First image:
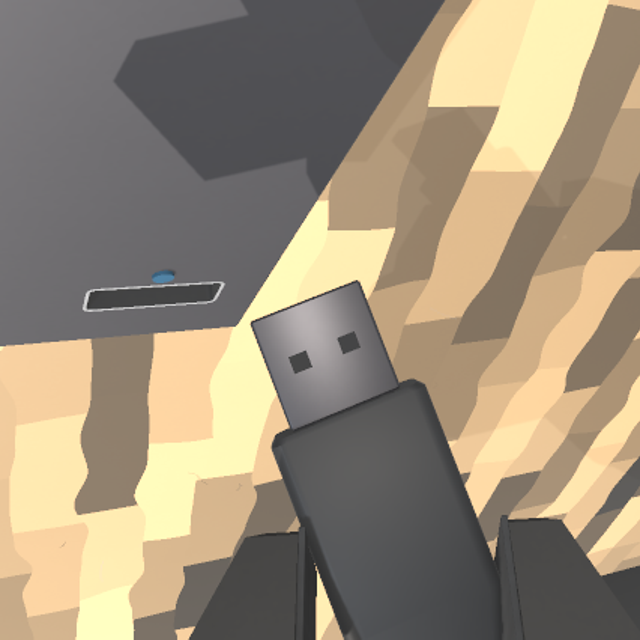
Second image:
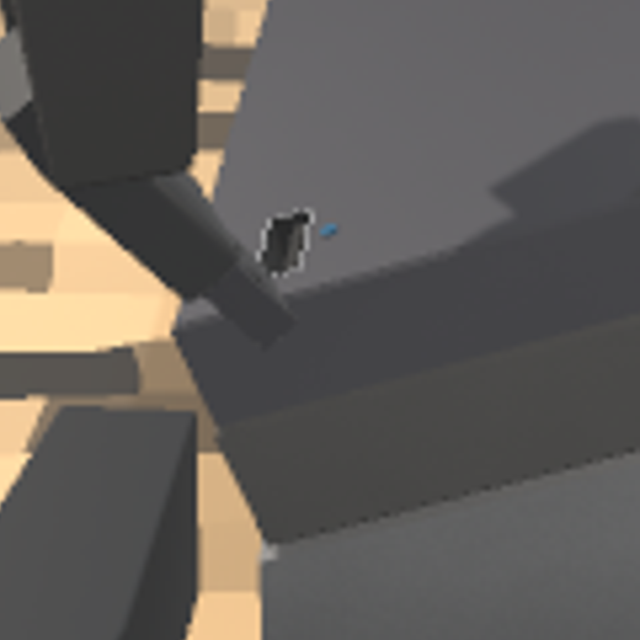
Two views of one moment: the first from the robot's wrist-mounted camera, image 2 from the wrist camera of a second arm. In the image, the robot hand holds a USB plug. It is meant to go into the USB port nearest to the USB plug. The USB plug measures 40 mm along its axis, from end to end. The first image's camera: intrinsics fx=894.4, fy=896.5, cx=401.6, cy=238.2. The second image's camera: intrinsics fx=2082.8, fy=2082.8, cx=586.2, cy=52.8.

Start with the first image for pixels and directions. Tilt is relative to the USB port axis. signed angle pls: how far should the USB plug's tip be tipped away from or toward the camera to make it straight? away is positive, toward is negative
+17°
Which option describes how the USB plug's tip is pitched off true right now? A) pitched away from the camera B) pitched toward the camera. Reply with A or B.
B
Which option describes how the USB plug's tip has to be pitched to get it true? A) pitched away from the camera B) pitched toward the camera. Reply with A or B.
A
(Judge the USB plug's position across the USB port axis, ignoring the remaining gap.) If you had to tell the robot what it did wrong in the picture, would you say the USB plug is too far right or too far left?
I'd say it's too far right.
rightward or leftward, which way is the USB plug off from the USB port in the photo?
rightward
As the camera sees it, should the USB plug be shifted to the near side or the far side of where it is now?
the near side
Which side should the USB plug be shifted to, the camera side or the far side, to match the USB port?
The camera side, 4 mm.
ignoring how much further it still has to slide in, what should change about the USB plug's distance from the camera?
make it closer
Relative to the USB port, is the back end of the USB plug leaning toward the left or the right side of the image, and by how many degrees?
Toward the right side, 12 degrees
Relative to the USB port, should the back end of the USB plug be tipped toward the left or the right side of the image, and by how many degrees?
Toward the left side, 12 degrees
